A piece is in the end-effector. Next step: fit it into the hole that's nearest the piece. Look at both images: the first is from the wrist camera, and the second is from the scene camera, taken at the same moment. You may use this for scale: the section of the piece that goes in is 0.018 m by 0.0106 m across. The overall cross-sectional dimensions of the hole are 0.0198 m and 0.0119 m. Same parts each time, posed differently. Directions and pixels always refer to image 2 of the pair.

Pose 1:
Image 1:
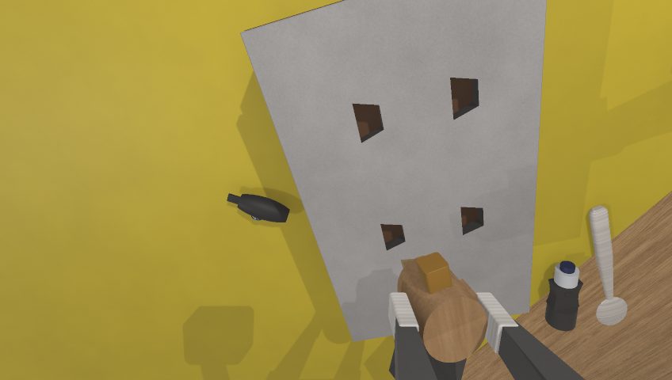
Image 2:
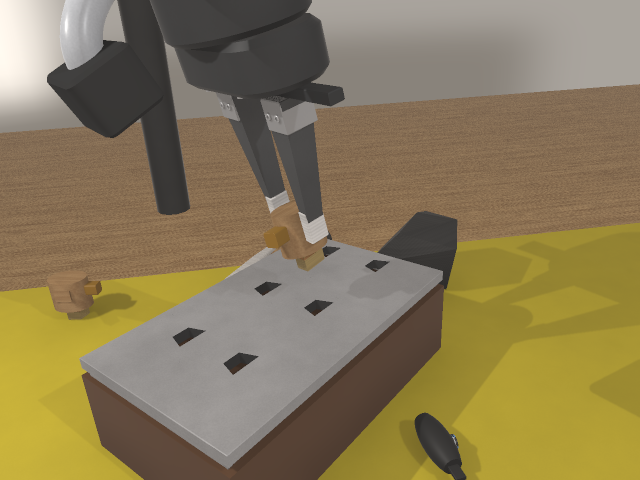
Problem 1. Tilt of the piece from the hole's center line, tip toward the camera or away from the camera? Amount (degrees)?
Toward, 4°

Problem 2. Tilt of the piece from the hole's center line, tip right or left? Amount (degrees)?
Right, 11°

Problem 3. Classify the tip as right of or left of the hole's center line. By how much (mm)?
Left, 3 mm

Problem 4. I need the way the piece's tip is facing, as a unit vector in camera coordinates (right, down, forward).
[0.24, 0.91, 0.35]

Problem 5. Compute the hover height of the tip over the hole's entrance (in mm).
28 mm

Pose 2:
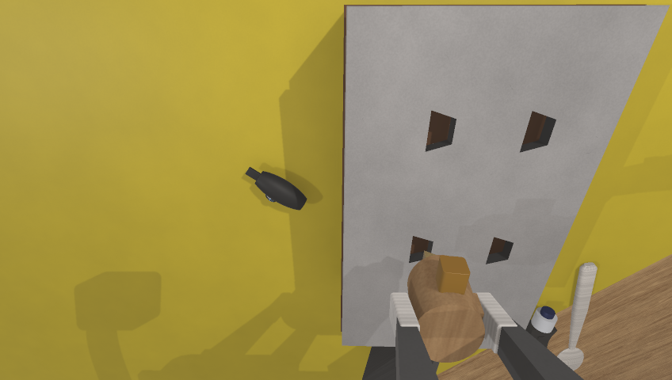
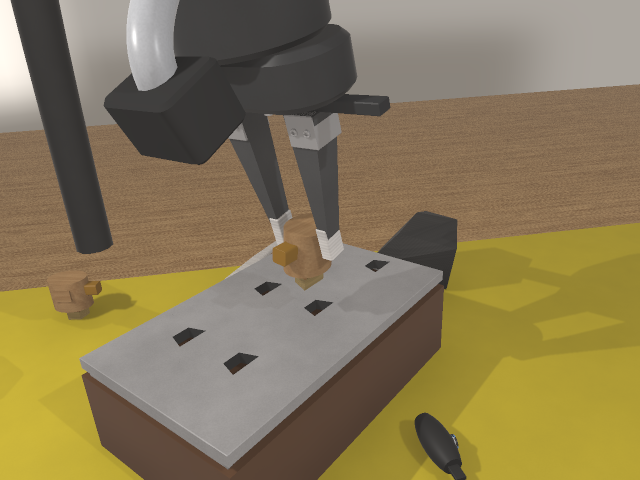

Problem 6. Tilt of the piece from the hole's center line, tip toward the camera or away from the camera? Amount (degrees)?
Away, 4°

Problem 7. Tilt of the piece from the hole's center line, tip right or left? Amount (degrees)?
Left, 5°

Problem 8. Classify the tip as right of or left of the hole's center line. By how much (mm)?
Left, 5 mm

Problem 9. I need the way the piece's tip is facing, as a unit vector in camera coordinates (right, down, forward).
[-0.03, 0.88, 0.47]

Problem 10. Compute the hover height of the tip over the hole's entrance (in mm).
22 mm

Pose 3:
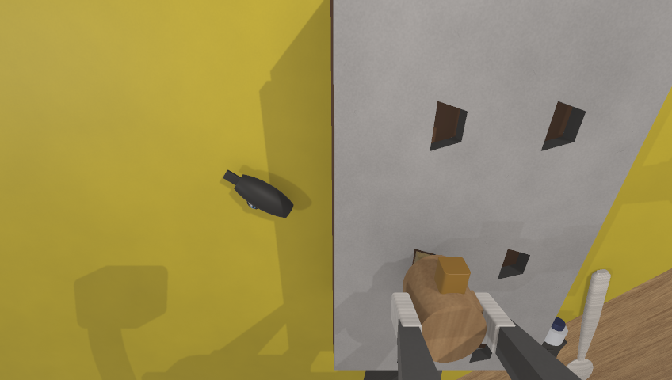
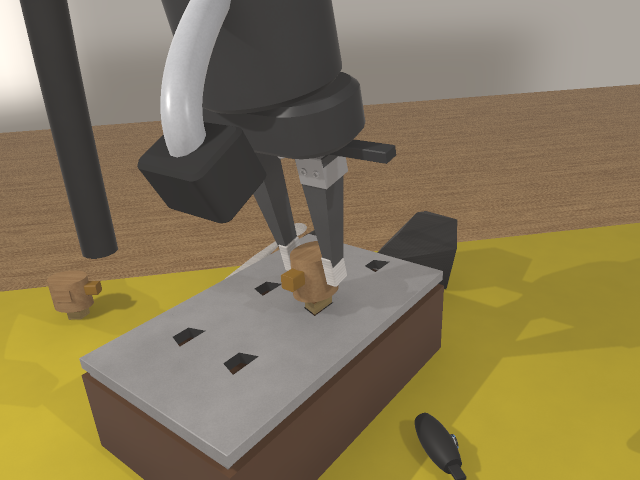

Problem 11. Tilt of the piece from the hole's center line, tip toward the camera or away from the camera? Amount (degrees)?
0°

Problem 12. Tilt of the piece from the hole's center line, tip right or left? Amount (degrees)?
0°

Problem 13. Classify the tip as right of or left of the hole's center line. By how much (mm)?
0 mm

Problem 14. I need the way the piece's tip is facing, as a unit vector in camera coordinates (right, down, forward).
[0.05, 0.91, 0.41]

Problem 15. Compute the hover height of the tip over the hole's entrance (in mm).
0 mm

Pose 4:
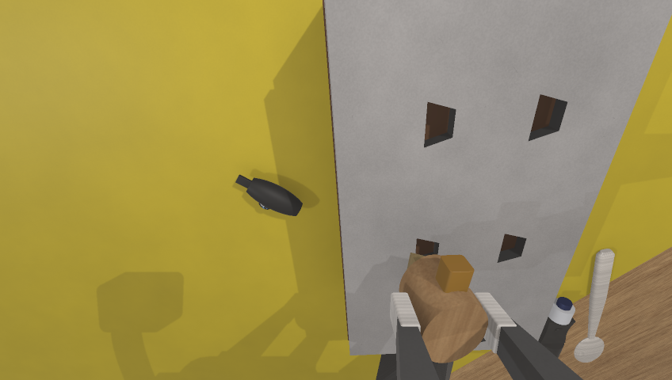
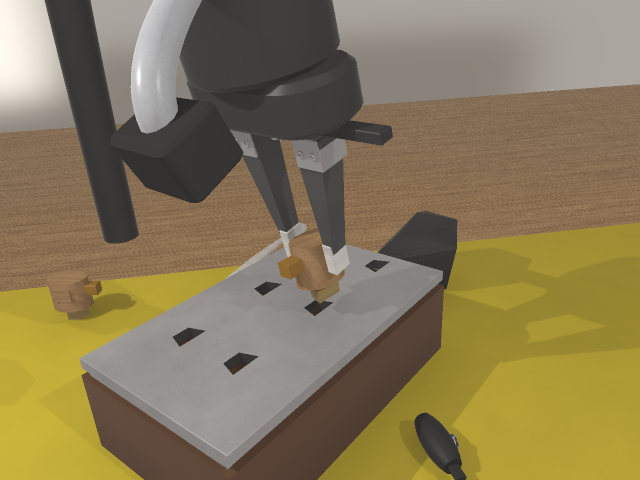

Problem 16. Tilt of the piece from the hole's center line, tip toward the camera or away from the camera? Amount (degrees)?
Toward, 3°

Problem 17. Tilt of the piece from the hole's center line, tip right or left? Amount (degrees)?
Right, 7°

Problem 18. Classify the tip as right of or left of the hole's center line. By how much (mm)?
Right, 5 mm

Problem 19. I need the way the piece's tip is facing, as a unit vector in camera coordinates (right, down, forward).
[0.16, 0.92, 0.36]

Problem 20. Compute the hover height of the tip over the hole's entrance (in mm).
11 mm

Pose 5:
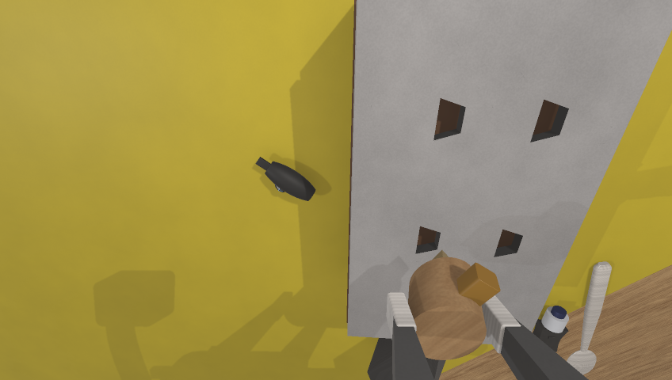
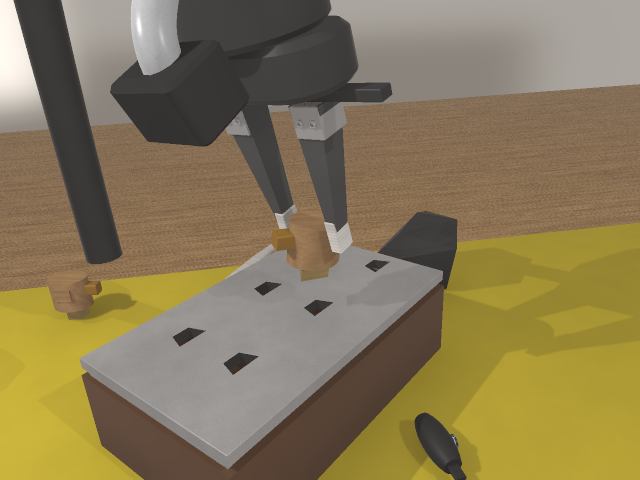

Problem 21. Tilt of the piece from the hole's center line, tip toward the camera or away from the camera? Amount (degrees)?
Away, 7°

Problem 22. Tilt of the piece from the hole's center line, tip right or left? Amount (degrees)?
Left, 8°

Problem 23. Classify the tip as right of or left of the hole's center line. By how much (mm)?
Left, 2 mm

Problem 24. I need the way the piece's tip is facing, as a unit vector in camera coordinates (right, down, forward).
[-0.10, 0.85, 0.51]

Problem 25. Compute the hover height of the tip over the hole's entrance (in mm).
25 mm
